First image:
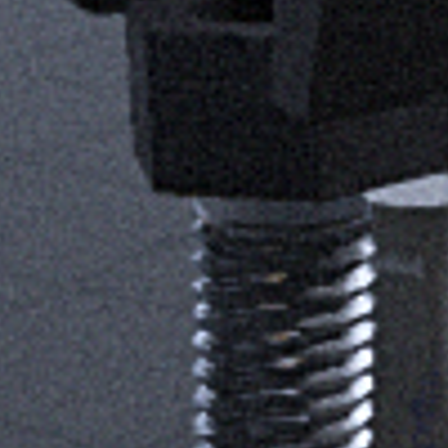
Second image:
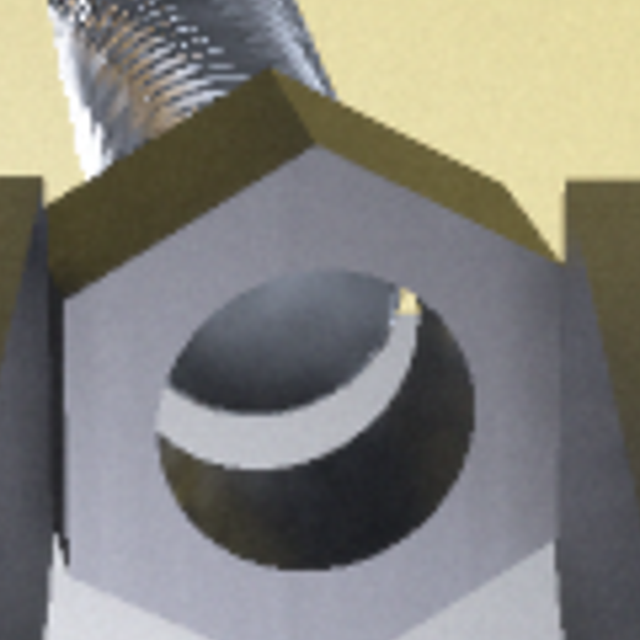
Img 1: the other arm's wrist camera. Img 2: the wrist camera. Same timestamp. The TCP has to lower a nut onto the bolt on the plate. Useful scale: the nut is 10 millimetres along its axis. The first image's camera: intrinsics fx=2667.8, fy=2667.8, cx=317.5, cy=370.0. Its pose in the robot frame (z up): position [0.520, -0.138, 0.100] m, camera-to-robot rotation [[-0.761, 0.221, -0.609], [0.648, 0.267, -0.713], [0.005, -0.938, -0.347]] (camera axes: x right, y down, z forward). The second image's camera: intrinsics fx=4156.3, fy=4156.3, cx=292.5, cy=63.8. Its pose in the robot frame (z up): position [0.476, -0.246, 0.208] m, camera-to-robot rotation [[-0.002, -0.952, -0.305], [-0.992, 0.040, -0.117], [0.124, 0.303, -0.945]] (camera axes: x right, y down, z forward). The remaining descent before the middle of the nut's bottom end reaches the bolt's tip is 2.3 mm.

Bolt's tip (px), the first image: (282, 200)
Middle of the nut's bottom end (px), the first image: (292, 163)
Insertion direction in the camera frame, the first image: [0.00, 0.94, 0.35]
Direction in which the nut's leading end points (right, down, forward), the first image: [0.04, 0.95, 0.30]
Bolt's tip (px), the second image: (261, 289)
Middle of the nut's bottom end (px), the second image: (268, 327)
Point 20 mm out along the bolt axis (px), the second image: (326, 485)
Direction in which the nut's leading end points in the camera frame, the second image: [-0.19, -0.29, 0.94]
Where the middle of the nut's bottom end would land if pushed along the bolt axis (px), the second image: (261, 307)
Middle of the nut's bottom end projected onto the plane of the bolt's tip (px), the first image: (292, 198)
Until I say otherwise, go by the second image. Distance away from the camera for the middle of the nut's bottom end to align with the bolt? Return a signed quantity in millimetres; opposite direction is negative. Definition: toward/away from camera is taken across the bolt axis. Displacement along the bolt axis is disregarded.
-1
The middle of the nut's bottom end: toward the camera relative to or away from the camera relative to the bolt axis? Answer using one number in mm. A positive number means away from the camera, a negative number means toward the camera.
+1
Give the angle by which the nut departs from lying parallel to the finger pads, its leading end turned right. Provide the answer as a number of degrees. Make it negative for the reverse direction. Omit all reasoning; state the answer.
-11
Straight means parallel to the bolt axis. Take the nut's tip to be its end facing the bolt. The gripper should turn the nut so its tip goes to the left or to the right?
So the tip goes to the right.
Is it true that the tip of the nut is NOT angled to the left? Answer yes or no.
no
